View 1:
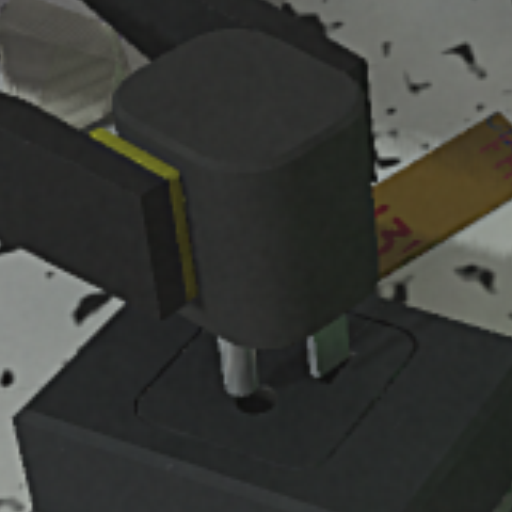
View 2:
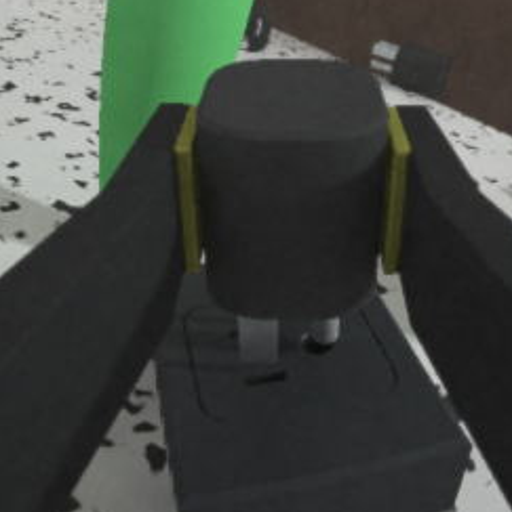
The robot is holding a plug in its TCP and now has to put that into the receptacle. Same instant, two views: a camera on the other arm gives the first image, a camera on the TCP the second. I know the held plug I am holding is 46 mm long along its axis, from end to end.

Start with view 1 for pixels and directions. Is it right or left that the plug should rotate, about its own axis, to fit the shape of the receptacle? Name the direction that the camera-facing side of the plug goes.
right
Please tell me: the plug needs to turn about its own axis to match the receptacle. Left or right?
right
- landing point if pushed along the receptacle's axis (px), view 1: (274, 379)
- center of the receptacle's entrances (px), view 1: (277, 374)
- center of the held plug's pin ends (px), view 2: (290, 336)
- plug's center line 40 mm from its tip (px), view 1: (243, 134)
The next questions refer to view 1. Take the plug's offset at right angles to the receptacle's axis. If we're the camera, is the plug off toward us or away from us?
toward us
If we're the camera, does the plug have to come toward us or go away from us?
away from us
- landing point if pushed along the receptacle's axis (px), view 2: (290, 346)
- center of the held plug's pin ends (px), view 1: (273, 366)
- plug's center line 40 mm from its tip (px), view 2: (292, 130)
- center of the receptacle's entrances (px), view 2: (284, 348)
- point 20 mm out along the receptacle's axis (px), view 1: (263, 264)
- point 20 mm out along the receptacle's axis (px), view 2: (285, 258)
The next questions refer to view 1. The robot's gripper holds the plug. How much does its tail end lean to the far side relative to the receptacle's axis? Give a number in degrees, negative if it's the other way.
0
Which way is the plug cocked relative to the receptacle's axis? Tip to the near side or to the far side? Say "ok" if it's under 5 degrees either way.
ok
